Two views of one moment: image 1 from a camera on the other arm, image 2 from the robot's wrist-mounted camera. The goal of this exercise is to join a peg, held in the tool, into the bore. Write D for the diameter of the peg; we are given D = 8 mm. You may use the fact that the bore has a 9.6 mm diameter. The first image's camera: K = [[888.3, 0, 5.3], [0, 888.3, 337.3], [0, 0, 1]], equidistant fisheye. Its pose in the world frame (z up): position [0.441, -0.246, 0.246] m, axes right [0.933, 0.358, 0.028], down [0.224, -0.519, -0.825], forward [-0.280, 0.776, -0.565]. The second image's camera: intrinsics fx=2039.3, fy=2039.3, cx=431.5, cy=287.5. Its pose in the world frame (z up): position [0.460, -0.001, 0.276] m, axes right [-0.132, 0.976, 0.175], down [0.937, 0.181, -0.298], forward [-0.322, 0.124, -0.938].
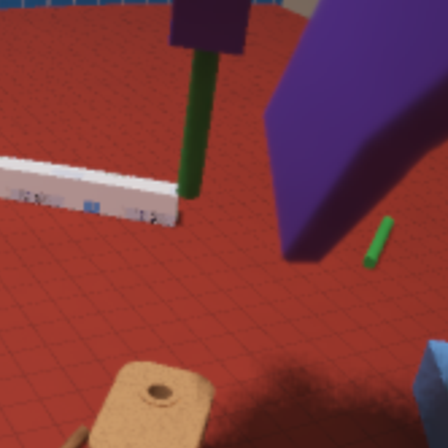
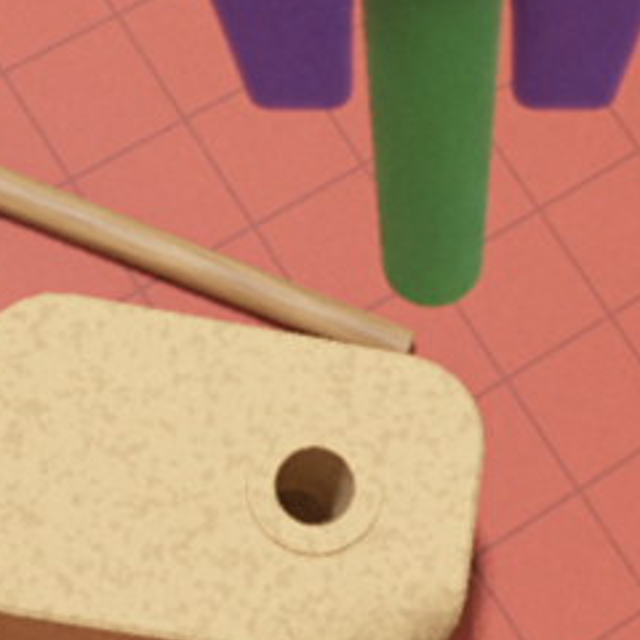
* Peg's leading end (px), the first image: [188, 192]
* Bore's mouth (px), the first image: [159, 391]
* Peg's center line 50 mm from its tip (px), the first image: [206, 54]
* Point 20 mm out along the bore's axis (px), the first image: [167, 348]
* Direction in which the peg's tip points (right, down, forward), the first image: [0.01, 0.72, 0.70]
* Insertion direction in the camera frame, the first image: [-0.03, 0.82, 0.56]
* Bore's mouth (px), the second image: [314, 486]
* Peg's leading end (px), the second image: [432, 258]
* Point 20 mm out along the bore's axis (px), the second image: [337, 447]
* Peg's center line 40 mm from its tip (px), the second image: [432, 47]
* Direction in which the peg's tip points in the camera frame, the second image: [0.00, 0.30, 0.95]
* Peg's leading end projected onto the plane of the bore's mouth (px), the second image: [307, 480]
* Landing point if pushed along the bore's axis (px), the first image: [158, 392]

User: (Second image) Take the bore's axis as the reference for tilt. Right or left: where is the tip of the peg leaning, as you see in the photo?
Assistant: right

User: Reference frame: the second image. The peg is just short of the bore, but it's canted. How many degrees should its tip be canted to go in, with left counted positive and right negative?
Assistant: +10.1°
